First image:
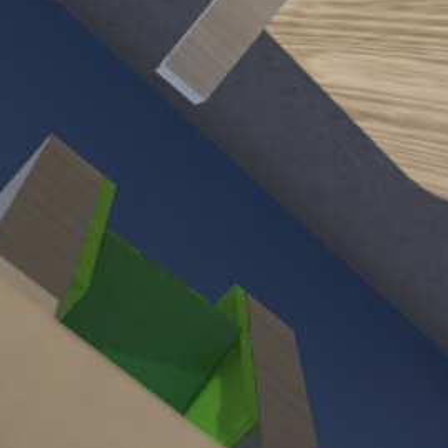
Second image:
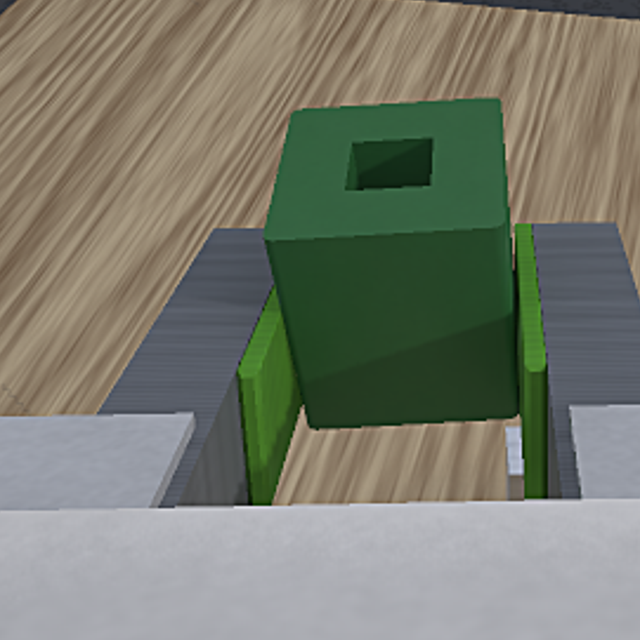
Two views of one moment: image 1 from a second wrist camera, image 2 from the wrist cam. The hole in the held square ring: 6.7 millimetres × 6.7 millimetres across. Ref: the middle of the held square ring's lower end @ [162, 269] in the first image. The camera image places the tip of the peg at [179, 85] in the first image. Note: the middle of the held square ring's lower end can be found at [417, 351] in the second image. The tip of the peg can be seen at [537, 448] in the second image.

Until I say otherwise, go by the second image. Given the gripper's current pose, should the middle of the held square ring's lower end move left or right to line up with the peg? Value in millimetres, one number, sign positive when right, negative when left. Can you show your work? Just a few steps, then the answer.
Leading end at [417, 351], peg at [537, 448]
Gap along the axis ≈ 17.4 mm
Pushed straight on, it lands at [427, 474]
Its miss has a component of 111.0 px left
Scale that way ≈ 10.03 px/mm
Offset = 111.0 / 10.03 = 11.1 mm
So: +11.1

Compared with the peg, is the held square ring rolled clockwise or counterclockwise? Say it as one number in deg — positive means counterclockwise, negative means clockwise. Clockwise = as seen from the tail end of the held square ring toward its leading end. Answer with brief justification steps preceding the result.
Across its leading end, its midline runs from [318, 357] to [517, 346]
Matched to the peg, that would run from [318, 360] to [517, 343]
So it's rolled about 2° clockwise
So: -2

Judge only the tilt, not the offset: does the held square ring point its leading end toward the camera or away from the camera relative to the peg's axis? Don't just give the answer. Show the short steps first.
If it were straight, the held square ring would be seen about 44° from end-on
It's seen about 46° from end-on
Its tail end leans 46 - 44 = 2° away from the camera, so its leading end points toward the camera
So: Toward

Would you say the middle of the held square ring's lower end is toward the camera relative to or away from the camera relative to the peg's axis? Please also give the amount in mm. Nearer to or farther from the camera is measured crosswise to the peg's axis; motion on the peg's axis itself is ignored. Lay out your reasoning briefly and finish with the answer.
The second image: leading end at [417, 351], peg at [537, 448]
The first image: leading end at [162, 269], peg at [179, 85]
Let g be the gap along the axis, d the offset away from the second image's camera, and s the offset to the right in the second image
s ≈ -11.1 mm
In the second image it looks 8.3 mm out along the axis: 0.63 g + 0.77 d + 0.05 s = 8.3
In the first image it looks 16.8 mm out along the axis: 0.98 g + 0.18 d - 0.02 s = 16.8
Solving: g = 17.4 mm, d = -2.8 mm
So: Toward, 2.8 mm
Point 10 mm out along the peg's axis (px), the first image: [124, 153]
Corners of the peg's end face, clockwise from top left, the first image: [155, 70], [163, 64], [205, 100], [195, 104]
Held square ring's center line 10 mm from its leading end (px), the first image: [108, 343]
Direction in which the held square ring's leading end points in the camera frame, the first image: [0.58, -0.81, 0.07]
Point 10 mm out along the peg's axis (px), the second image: [538, 381]
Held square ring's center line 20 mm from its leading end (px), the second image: [391, 171]
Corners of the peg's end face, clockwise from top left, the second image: [505, 427], [564, 424], [570, 471], [509, 474]
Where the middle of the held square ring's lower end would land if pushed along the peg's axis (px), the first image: [259, 147]
